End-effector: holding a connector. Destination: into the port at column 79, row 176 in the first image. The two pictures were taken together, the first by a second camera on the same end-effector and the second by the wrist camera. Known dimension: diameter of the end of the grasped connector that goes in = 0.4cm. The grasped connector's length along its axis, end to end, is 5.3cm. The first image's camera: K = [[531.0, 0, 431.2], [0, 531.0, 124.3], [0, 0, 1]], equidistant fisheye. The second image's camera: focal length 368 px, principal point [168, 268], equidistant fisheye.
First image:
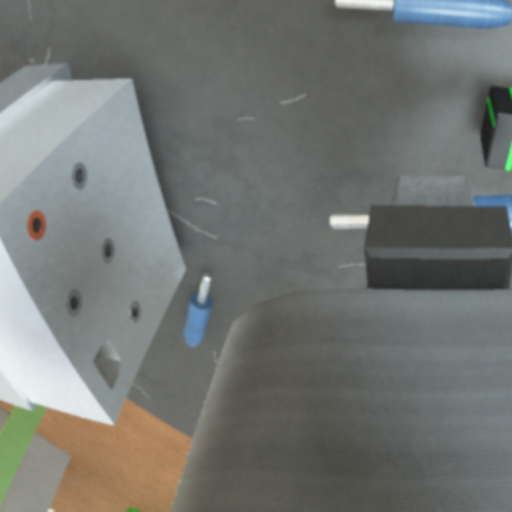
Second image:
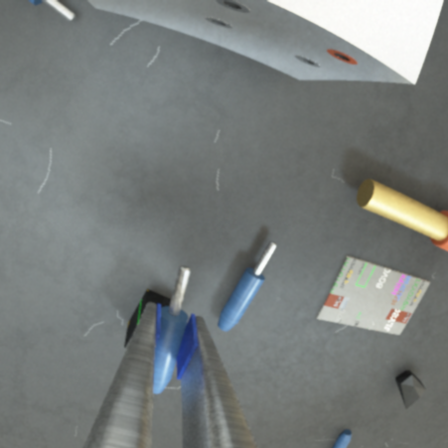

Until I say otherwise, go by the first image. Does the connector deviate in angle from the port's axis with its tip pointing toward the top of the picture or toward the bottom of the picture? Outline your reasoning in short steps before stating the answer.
Tip at [331, 220]
30 mm back along its center line: [447, 218]
If it were straight, that would be at [448, 222]
The difference has a component of 4.6 px toward the top of the picture
At about 3.96 px/mm, that's 4.6 / 3.96 = 1.2 mm
Its rear end leans asin(1.2 / 30) = 2° that way, so its tip points toward the bottom of the picture
So: down

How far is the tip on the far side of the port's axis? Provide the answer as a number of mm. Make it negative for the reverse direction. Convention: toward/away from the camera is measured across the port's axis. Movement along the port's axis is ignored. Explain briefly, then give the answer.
The first image: tip at [331, 220], port at [79, 176]
The second image: tip at [185, 267], port at [307, 61]
Let g be the gap along the axis, d the offset away from the first image's camera, and s the offset downward in the first image
s ≈ 8.7 mm
In the first image it looks 62.9 mm out along the axis: 0.79 g + 0.61 d - 0.02 s = 62.9
In the second image it looks -10.3 mm across the axis (right is positive): -0.81 d - 0.59 s = -10.3
Solving: g = 74.9 mm, d = 6.4 mm
So: +6.4

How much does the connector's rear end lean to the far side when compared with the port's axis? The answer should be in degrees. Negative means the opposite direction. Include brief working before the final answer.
If it were straight, the connector would be seen about 80° from end-on
It's seen about 71° from end-on
Its rear end leans 80 - 71 = 9° to the near side, so its tip points to the far side
So: -9
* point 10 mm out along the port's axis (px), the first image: [106, 177]
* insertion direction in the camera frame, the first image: [-1.00, -0.01, -0.01]
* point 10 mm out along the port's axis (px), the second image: [295, 91]
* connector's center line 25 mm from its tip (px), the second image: [169, 330]
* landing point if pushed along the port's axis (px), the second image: [274, 45]
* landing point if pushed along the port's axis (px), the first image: [90, 207]

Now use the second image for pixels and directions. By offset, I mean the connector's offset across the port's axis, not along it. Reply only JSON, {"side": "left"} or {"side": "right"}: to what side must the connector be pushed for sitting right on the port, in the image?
{"side": "right"}

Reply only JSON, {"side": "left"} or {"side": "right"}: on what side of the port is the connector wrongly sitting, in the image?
{"side": "left"}
